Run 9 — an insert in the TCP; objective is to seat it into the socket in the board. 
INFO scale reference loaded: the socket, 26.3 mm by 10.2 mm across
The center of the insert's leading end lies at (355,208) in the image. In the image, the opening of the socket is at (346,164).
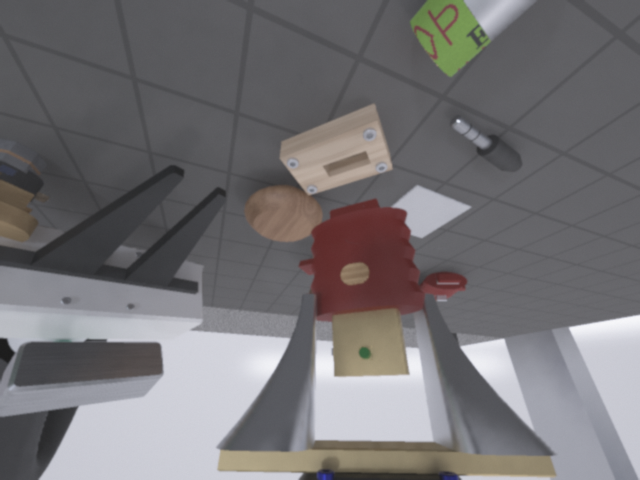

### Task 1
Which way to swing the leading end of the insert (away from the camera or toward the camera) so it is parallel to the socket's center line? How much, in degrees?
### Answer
Away, 0.6 degrees
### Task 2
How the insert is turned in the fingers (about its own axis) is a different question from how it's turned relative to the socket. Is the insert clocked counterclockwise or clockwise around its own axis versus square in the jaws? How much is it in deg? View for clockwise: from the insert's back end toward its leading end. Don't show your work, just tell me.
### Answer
Counterclockwise, 22.1 degrees
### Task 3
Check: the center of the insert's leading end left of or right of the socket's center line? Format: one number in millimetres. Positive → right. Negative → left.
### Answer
+3
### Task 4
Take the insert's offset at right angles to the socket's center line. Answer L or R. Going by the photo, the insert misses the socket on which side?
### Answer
R
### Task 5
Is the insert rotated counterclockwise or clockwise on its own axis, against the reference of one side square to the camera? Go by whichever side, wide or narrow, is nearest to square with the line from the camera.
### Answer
Counterclockwise
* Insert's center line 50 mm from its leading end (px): (364,303)
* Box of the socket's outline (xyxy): [322, 150, 371, 177]
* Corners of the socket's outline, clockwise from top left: (322,165), (366,150), (371,163), (329,177)
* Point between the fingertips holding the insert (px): (365,297)
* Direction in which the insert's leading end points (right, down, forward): [-0.01, -0.87, 0.50]
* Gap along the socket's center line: 32 mm
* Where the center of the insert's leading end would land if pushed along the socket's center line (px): (351,165)
